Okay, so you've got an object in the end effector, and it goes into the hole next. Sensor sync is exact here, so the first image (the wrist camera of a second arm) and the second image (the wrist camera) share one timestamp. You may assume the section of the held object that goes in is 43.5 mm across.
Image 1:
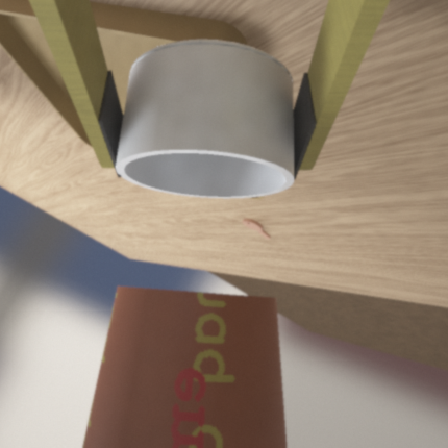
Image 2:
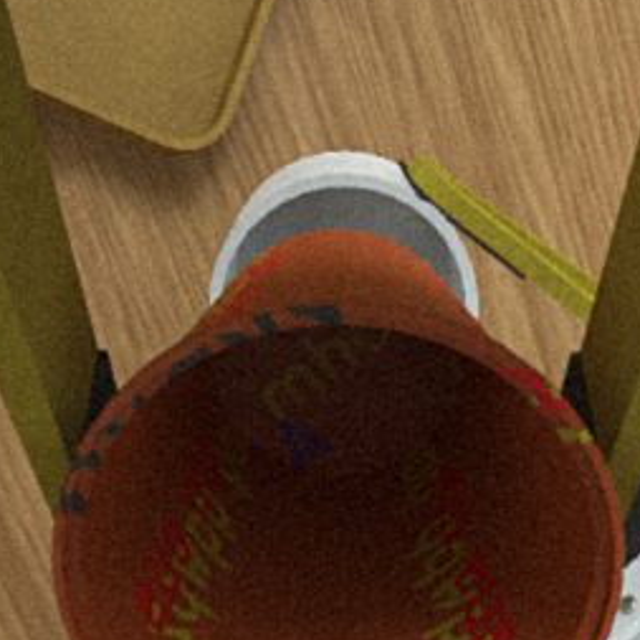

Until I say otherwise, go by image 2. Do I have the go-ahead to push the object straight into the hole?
Yes. It's lined up and straight, so slide it straight in.
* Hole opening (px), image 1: [204, 178]
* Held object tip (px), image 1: [197, 292]
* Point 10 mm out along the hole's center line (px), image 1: [202, 211]
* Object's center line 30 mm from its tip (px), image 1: [187, 419]
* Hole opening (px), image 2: [343, 312]
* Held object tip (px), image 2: [337, 360]
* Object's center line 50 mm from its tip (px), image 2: [337, 488]
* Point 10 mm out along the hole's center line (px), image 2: [343, 326]
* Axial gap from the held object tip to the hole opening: 0.0321 m
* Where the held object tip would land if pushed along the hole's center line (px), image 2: [337, 308]
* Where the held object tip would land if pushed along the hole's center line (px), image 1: [205, 179]
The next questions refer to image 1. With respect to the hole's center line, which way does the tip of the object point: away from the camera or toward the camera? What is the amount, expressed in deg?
0 degrees
